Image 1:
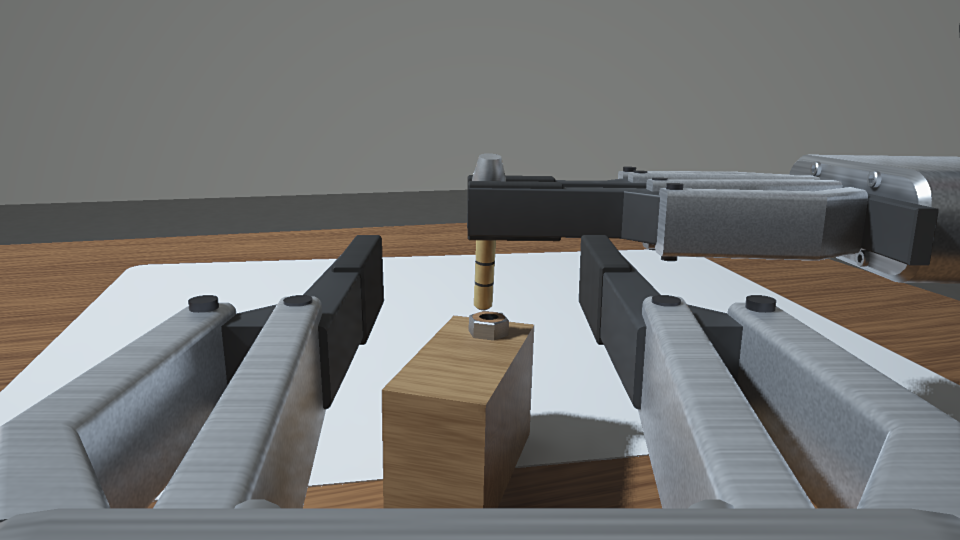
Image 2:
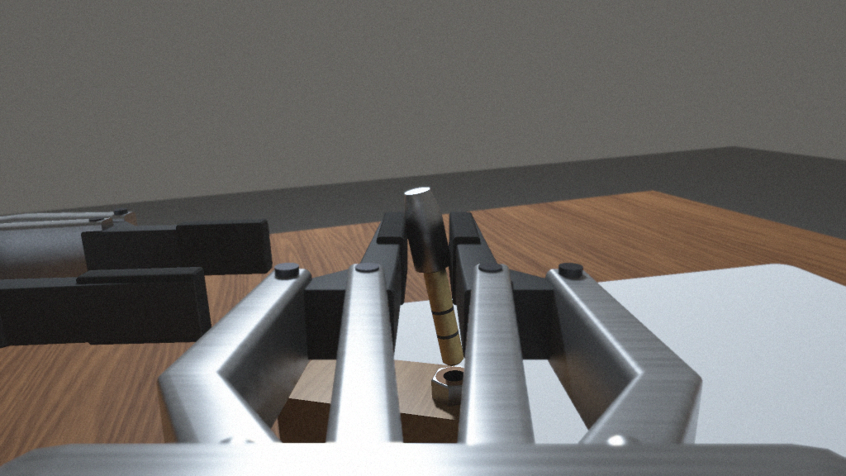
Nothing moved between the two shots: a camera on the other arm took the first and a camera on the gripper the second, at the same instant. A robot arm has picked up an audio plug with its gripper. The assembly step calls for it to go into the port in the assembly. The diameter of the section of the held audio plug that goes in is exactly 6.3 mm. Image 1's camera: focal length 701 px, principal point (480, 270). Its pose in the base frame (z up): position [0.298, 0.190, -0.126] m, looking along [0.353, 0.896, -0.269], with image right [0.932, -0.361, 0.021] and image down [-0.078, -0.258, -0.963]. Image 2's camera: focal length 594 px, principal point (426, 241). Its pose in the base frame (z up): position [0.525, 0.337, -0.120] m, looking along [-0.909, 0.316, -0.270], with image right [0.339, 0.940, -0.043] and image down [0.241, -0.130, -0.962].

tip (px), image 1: (482, 307)
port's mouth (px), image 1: (488, 316)
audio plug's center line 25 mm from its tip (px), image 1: (486, 237)
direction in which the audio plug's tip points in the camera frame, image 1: [-0.04, 0.91, 0.42]
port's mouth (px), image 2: (454, 375)
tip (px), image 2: (453, 361)
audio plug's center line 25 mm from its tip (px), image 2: (436, 282)
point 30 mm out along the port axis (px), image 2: (451, 277)
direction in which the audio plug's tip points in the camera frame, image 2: [0.20, 0.94, 0.28]
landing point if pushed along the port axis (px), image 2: (454, 372)
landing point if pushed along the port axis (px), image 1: (482, 316)
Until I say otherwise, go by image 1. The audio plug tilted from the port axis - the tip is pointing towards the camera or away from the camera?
away
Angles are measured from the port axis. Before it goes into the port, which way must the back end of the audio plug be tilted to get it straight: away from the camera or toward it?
The back end must be tilted 9.1° away from the camera.
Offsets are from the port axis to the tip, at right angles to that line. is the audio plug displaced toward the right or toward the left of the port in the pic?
toward the left
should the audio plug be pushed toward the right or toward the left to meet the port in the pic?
toward the right
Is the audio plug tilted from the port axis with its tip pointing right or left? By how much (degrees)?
1.3° left
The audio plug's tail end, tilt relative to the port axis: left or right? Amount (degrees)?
1.3° right
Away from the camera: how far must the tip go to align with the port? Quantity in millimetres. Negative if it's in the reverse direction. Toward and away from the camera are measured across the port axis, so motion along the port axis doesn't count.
0.1
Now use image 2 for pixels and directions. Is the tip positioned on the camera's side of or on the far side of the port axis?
far side
